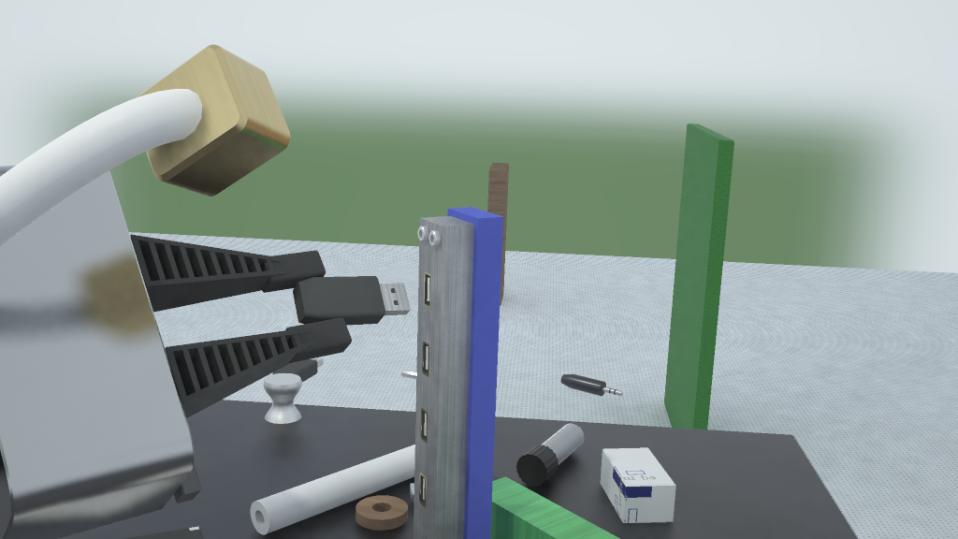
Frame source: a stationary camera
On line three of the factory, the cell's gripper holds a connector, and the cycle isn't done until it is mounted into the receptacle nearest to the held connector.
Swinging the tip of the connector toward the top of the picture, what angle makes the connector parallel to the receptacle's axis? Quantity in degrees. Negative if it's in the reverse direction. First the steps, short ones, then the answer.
Tip at [405, 298]
30 mm back along its center line: [333, 301]
If it were straight, that would be at [333, 306]
The difference has a component of 5.1 px toward the top of the picture
At about 2.64 px/mm, that's 5.1 / 2.64 = 1.9 mm
Its back end leans asin(1.9 / 30) = 4° that way, so its tip points toward the bottom of the picture
Answer: 4

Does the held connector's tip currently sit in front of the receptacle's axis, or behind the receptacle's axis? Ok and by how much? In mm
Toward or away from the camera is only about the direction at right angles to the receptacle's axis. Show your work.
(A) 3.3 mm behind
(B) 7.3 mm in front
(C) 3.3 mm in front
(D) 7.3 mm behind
Tip at [405, 298], receptacle at [427, 290]
Gap along the axis ≈ 8.4 mm
Pushed straight in, it lands at [424, 296]
Its miss has a component of 3.6 px away from the viewer
Scale that way ≈ 1.1 px/mm
Offset = 3.6 / 1.1 = 3.3 mm
Answer: A

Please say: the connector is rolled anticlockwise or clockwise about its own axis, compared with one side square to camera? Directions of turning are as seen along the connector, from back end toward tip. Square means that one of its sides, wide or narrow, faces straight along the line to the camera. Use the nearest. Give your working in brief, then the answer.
Across its tip, its midline runs from [402, 285] to [408, 312]
Square to the camera, that would run from [404, 283] to [405, 314]
So it's rolled about 26° anticlockwise
Answer: anticlockwise

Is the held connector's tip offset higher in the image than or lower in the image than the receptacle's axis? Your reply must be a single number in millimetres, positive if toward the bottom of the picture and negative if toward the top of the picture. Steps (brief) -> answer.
Tip at [405, 298], receptacle at [427, 290]
Gap along the axis ≈ 8.4 mm
Pushed straight in, it lands at [424, 296]
Its miss has a component of 6.4 px toward the bottom of the picture
Scale that way ≈ 2.52 px/mm
Offset = 6.4 / 2.52 = 2.5 mm
Answer: 2.5

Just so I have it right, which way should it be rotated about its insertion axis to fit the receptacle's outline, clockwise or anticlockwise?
Clockwise

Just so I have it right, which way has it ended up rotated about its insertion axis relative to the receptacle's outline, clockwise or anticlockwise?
Anticlockwise
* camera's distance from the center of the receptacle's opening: 37.4 cm
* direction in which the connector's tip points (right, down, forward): [0.86, -0.01, 0.51]
